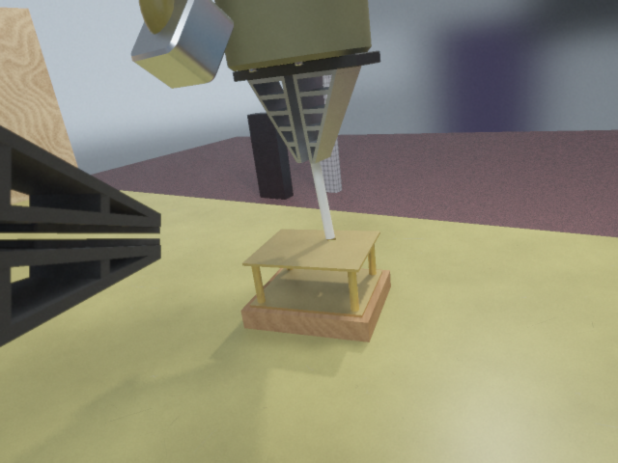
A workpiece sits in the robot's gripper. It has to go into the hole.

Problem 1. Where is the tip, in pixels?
(330, 237)
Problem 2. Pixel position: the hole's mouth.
(331, 239)
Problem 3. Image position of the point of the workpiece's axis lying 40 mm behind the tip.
(318, 177)
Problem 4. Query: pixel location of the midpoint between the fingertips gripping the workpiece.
(313, 159)
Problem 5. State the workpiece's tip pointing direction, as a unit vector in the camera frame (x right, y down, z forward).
[0.20, 0.94, 0.27]
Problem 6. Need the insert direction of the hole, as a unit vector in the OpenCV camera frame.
[0.11, 0.93, 0.36]
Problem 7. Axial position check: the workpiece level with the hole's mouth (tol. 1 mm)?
yes
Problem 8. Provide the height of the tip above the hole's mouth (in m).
0.0005 m
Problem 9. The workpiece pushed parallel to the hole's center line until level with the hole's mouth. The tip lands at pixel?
(330, 238)
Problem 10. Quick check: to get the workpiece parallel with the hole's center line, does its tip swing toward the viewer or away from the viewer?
away
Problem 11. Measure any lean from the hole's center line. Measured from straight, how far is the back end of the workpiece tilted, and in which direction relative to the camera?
5°, away from the camera
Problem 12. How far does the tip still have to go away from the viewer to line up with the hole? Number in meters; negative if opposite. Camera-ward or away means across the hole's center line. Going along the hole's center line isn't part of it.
-0.0015
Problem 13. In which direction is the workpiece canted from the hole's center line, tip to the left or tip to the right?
right
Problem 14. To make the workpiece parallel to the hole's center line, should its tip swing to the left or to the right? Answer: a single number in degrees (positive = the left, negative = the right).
5
